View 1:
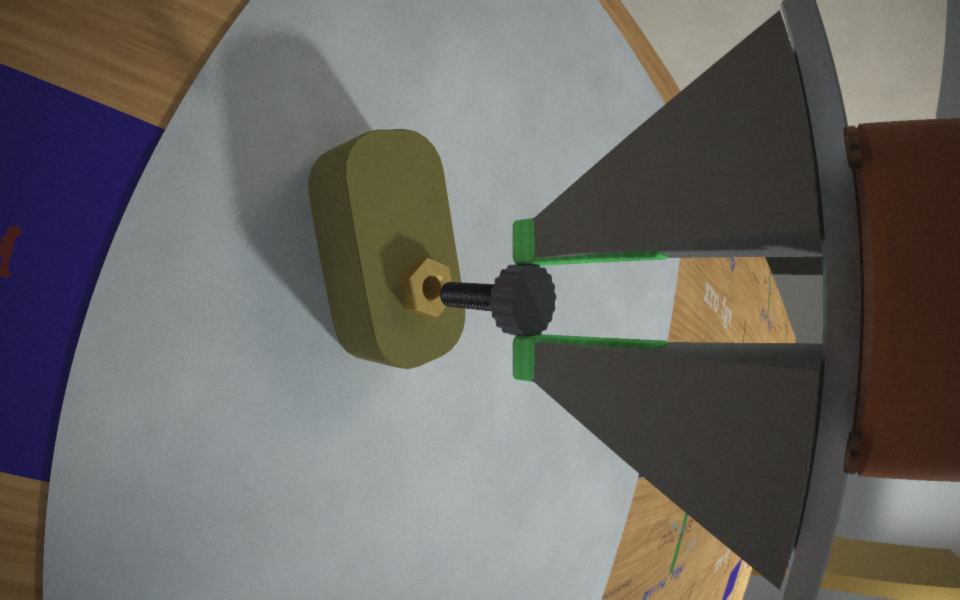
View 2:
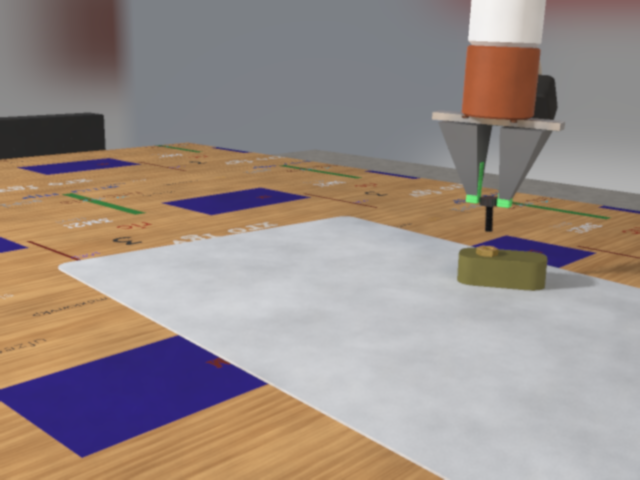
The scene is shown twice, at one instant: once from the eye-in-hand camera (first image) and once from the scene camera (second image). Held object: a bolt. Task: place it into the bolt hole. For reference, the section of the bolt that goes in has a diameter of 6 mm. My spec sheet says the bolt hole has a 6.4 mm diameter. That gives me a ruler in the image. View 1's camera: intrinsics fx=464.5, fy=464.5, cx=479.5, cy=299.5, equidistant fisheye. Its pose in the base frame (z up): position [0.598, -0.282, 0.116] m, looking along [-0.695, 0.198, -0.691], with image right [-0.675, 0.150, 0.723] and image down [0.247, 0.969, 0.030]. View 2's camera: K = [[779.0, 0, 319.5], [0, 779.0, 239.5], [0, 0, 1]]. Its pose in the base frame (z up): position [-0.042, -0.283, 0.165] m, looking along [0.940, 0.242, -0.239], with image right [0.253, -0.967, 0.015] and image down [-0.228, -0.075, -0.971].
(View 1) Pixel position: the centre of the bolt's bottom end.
(448, 294)
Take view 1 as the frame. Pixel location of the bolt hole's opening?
(433, 287)
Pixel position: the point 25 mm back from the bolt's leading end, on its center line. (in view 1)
(535, 301)
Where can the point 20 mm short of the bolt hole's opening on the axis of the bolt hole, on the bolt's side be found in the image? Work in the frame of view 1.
(491, 288)
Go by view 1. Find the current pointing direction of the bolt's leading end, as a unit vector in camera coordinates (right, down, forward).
[-0.72, -0.06, 0.69]
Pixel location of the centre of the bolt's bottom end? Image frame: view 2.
(488, 231)
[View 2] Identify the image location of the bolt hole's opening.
(487, 248)
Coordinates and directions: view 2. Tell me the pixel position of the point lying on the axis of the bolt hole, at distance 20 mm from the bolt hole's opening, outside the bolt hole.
(489, 221)
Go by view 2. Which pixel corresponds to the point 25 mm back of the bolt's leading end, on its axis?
(489, 197)
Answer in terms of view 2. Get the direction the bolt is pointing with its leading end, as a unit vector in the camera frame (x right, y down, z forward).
[0.01, 0.98, 0.22]
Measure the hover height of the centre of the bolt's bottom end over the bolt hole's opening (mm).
11 mm
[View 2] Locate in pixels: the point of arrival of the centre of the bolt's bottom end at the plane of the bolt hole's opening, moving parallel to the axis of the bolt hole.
(487, 246)
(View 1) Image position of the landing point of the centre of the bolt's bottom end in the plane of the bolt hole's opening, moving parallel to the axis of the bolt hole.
(418, 293)
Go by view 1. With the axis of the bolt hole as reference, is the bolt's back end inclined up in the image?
No
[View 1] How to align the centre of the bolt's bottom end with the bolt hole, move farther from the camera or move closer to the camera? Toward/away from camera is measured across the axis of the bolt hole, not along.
Farther
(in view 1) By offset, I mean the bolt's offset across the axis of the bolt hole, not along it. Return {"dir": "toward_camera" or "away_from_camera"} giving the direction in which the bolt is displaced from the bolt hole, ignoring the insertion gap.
{"dir": "toward_camera"}
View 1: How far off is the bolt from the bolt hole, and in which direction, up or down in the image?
1 mm down
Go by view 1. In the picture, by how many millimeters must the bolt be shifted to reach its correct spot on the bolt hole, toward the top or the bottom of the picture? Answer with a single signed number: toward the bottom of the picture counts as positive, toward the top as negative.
-1 mm
